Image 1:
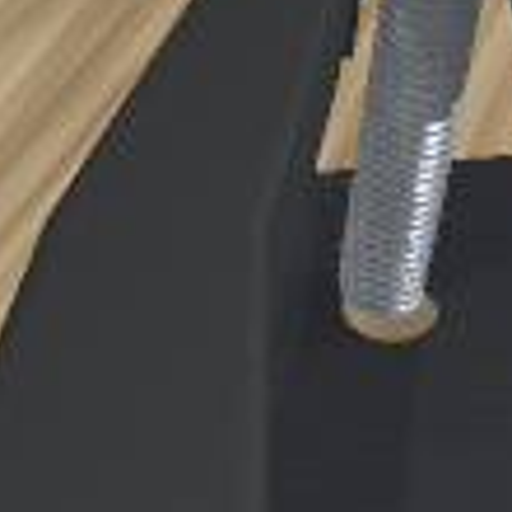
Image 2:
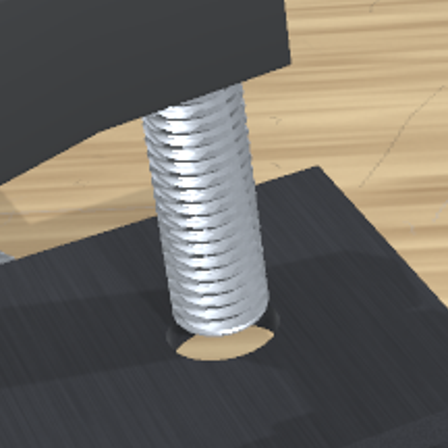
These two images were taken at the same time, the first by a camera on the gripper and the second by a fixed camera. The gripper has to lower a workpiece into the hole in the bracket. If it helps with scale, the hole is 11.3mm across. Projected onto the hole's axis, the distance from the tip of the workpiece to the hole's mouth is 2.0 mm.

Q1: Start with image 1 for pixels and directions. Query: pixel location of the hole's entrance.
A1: (389, 298)
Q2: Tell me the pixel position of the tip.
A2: (380, 283)
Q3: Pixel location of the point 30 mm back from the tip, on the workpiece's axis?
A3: (417, 77)
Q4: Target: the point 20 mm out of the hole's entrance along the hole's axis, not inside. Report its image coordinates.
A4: (383, 163)
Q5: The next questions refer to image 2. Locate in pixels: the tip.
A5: (220, 305)
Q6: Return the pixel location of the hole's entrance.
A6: (223, 327)
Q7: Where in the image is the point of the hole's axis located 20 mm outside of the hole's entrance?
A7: (197, 152)
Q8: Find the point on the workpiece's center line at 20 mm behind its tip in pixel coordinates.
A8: (198, 146)
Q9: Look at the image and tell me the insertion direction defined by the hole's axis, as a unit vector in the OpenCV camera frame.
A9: [0.09, 0.92, 0.38]
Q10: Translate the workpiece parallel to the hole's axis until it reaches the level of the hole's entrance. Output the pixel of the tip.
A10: (223, 322)
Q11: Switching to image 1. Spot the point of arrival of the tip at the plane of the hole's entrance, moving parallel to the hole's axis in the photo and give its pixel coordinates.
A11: (380, 296)
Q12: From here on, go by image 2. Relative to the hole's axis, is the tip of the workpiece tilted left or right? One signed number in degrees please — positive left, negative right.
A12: +0.4
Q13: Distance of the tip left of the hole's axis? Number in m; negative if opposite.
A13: 0.000
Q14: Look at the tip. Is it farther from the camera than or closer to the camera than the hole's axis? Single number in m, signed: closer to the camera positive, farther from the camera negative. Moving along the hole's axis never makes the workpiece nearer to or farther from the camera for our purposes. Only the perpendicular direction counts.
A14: -0.001
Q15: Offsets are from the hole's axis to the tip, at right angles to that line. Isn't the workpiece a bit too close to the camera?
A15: No
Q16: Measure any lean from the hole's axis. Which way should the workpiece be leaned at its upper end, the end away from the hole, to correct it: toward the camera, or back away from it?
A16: Back away from it
